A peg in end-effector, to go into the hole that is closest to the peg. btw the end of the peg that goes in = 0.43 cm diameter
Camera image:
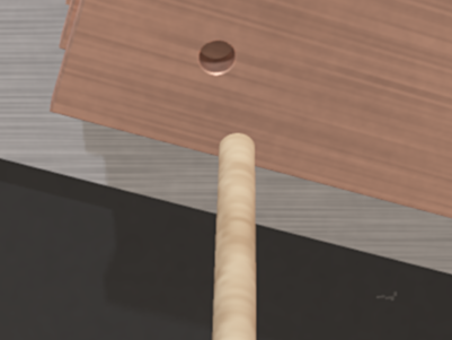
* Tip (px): [236, 148]
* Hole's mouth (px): [217, 57]
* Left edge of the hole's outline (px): [198, 59]
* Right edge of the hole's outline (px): [235, 56]
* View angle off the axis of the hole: 32°
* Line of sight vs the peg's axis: 36°
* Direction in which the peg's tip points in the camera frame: [0.11, -0.72, 0.69]
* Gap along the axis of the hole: 12.7 mm
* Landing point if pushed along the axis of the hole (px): [233, 89]

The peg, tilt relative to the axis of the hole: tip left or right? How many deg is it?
Right, 3°

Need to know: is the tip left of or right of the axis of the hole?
Right

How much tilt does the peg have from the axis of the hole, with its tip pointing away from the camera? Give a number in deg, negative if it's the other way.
1

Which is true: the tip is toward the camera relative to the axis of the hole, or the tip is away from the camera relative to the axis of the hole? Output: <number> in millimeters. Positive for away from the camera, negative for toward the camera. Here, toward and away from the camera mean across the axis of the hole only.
5.0
